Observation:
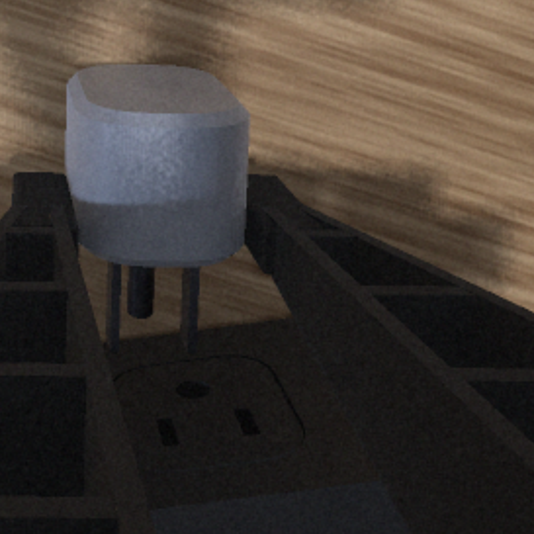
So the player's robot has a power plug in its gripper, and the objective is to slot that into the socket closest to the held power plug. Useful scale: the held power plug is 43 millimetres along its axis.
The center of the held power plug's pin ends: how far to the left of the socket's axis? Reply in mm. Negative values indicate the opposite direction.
+7.4

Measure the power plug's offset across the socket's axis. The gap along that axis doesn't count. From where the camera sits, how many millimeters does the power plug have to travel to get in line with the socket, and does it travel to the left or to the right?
7.4 mm, to the right

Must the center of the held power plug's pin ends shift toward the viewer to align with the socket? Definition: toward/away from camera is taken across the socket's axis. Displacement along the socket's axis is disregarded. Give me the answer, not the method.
Yes

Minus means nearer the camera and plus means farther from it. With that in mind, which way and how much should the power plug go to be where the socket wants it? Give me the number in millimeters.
-7.7 mm

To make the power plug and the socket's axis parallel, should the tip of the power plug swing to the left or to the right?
Right

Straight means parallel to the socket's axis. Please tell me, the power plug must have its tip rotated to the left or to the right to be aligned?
To the right.
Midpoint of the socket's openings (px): (200, 408)
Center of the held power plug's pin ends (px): (145, 330)
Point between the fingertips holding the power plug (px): (144, 193)
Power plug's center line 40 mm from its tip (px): (152, 104)
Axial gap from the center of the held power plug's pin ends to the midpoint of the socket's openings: 10.5 mm
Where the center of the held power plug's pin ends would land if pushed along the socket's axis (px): (153, 386)
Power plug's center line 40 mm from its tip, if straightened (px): (114, 106)
